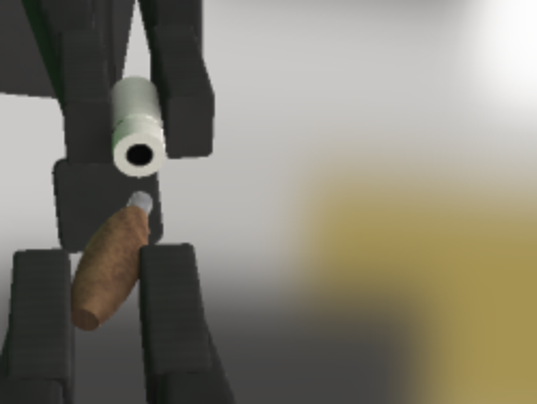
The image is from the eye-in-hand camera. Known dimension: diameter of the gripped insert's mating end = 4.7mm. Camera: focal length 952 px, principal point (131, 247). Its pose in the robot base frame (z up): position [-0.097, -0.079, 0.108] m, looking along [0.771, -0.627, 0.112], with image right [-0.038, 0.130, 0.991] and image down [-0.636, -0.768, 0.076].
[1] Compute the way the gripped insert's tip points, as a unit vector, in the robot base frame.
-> [0.94, 0.06, 0.32]
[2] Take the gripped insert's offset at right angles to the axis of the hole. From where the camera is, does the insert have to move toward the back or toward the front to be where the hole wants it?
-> front
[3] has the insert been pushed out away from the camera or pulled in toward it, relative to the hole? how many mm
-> pushed out away from the camera, 4.2 mm
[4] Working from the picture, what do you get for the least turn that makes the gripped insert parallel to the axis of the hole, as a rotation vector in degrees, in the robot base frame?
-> [0, 19, -4]
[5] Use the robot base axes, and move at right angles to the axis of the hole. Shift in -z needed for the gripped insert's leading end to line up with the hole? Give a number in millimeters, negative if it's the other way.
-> 0.5
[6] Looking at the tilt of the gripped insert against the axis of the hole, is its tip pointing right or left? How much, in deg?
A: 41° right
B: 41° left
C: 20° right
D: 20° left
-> C
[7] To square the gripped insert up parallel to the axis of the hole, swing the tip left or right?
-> Left
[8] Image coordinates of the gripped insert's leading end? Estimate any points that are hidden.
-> (141, 200)
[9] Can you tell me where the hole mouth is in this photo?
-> (139, 155)
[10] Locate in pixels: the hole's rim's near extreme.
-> (138, 144)
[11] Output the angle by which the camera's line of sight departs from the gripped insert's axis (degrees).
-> 41°
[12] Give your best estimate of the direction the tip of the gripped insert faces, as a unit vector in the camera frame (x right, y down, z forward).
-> [0.29, -0.62, 0.72]
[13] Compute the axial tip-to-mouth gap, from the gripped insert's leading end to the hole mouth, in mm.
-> 9.9 mm
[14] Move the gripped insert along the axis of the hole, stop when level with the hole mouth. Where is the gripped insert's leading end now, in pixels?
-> (139, 172)
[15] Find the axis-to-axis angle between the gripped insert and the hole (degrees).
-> 20°
